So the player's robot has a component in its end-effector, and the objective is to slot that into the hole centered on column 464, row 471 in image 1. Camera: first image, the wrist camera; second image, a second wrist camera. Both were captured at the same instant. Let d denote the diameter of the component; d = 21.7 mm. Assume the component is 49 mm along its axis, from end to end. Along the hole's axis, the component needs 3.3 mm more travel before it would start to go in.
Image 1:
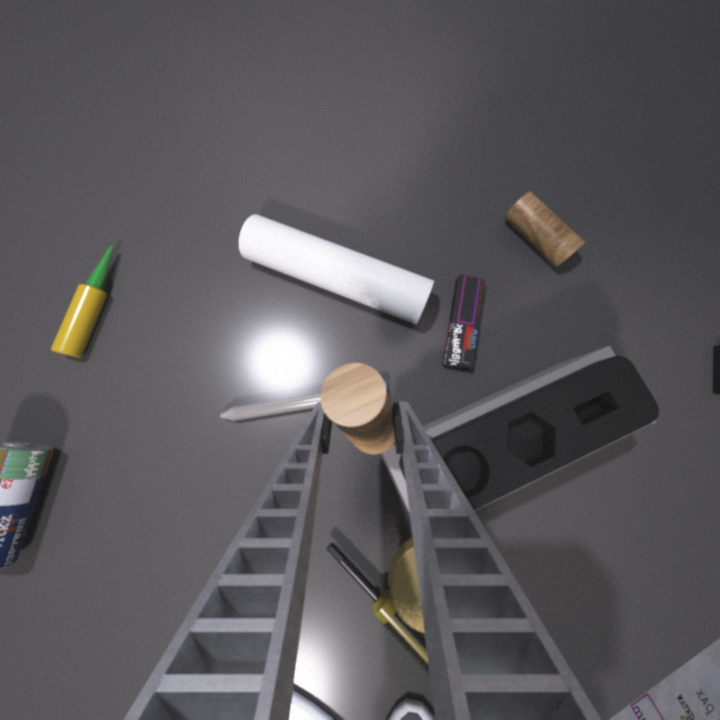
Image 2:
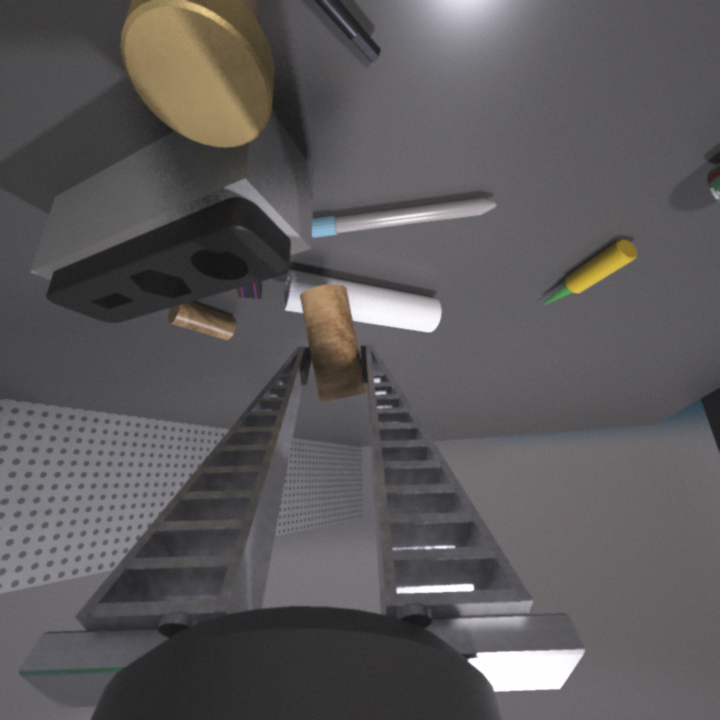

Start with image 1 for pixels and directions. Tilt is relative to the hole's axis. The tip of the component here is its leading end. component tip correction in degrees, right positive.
-10
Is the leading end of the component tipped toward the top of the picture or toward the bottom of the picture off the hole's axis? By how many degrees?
Down, 13°
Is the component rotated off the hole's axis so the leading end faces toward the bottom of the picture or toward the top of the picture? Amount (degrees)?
Down, 13°
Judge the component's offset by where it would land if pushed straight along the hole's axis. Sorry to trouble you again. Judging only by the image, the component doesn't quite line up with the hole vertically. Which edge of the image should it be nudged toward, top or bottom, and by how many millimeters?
Bottom, 18 mm
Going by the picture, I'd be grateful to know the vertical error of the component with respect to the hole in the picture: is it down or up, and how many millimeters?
Up, 18 mm
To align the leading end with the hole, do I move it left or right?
Right
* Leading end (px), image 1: (373, 429)
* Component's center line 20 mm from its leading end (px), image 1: (366, 417)
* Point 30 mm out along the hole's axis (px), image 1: (488, 479)
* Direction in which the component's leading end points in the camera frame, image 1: [0.17, 0.42, 0.89]
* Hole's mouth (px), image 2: (220, 265)
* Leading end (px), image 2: (323, 292)
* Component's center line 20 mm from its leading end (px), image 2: (331, 335)
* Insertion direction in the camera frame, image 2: [-0.02, -0.94, 0.33]
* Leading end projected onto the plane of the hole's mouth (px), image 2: (323, 286)
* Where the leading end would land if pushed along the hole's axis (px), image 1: (373, 429)
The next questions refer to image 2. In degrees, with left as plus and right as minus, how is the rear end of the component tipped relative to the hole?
-13°
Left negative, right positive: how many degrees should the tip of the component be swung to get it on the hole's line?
13°
